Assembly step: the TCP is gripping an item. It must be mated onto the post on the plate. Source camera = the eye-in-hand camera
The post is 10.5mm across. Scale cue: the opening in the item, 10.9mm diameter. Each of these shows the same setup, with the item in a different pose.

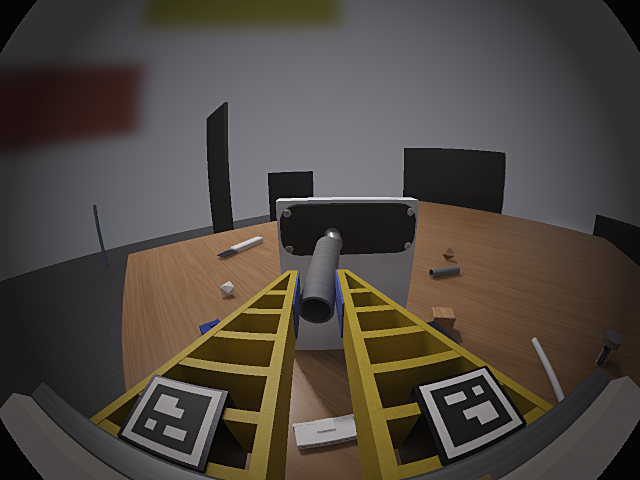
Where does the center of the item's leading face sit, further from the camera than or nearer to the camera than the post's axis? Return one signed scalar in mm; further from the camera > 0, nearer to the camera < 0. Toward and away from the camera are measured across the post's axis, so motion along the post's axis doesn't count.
-2.1
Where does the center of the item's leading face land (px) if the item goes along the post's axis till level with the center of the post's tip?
(327,243)

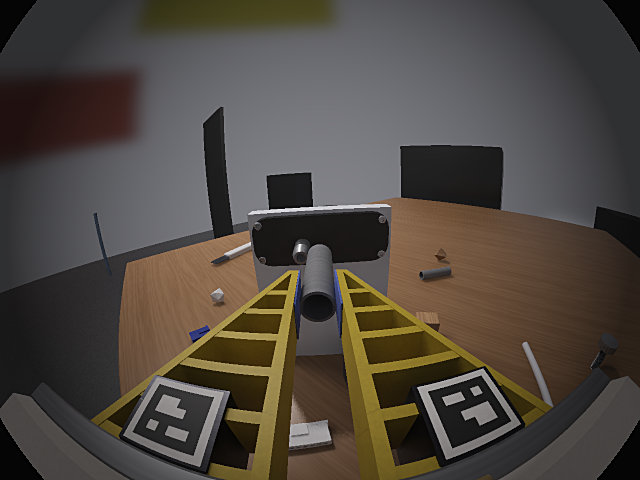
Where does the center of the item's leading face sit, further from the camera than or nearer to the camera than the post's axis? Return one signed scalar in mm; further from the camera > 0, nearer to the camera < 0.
-4.3
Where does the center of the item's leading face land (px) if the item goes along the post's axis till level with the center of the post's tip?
(319,252)

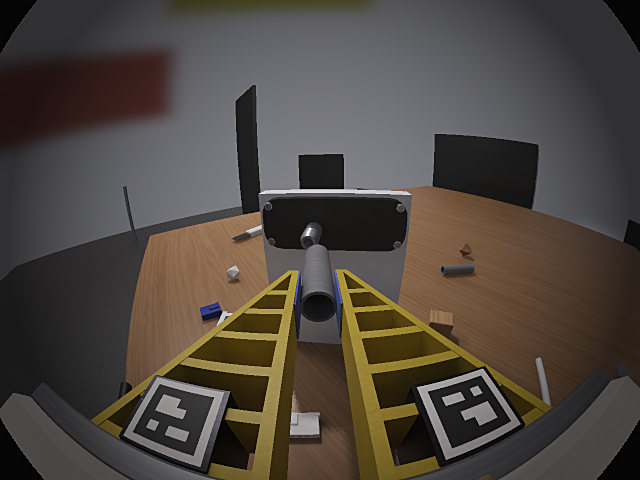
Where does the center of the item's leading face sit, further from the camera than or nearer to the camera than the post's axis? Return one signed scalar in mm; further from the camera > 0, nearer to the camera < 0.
+4.8
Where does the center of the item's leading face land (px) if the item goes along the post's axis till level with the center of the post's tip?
(317,254)

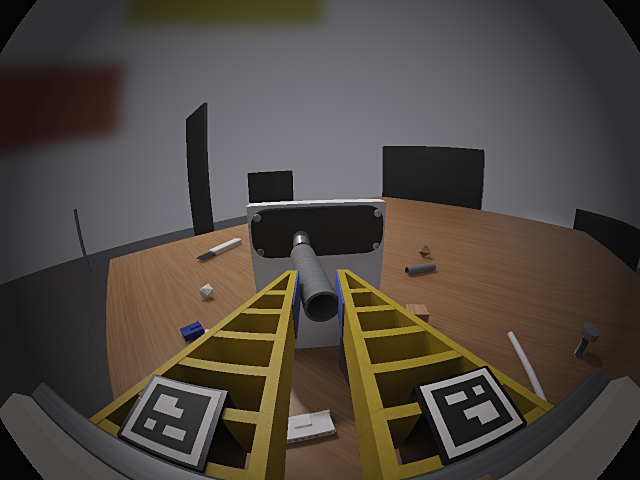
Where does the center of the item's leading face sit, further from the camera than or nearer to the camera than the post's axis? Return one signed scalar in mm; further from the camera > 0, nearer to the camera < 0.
-0.1
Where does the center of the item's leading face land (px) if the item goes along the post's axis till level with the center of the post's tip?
(301,248)
